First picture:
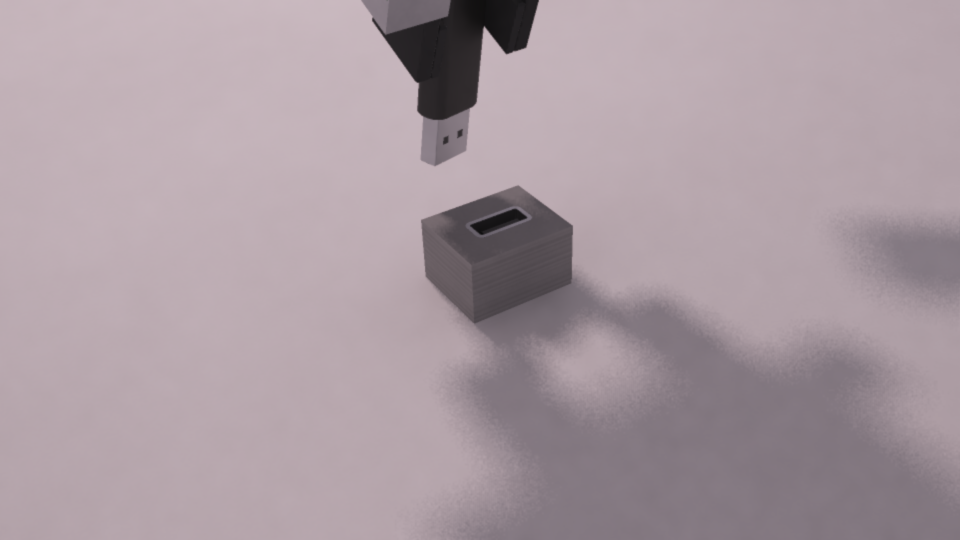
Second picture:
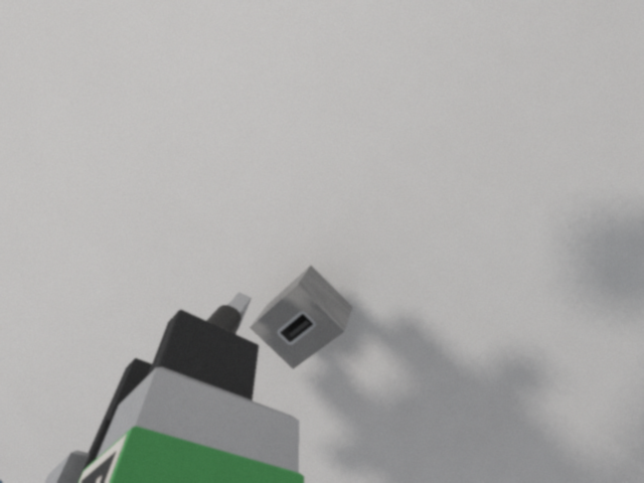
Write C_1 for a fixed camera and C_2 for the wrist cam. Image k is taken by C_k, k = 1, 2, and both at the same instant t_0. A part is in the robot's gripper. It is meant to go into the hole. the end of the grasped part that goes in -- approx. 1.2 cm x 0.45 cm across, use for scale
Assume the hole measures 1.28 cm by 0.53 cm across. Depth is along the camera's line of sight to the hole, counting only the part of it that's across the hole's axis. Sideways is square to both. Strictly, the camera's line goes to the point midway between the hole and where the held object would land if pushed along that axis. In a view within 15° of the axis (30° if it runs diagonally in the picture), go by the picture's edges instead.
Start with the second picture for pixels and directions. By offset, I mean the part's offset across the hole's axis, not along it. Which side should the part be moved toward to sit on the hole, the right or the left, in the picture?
right
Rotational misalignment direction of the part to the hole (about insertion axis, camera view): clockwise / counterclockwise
counterclockwise
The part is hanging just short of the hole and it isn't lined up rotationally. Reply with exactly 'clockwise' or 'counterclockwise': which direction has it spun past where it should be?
counterclockwise
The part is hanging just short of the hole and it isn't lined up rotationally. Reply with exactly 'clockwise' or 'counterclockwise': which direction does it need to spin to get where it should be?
clockwise
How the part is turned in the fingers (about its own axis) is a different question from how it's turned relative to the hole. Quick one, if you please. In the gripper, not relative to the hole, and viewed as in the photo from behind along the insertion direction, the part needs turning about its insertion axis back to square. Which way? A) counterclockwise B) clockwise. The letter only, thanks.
B
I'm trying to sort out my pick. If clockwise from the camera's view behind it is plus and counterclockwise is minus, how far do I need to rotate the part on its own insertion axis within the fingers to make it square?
21°
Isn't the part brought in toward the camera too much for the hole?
Yes
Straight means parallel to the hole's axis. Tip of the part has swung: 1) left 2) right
1
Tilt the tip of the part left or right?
Right
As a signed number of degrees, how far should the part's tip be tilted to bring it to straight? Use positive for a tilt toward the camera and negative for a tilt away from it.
+7°
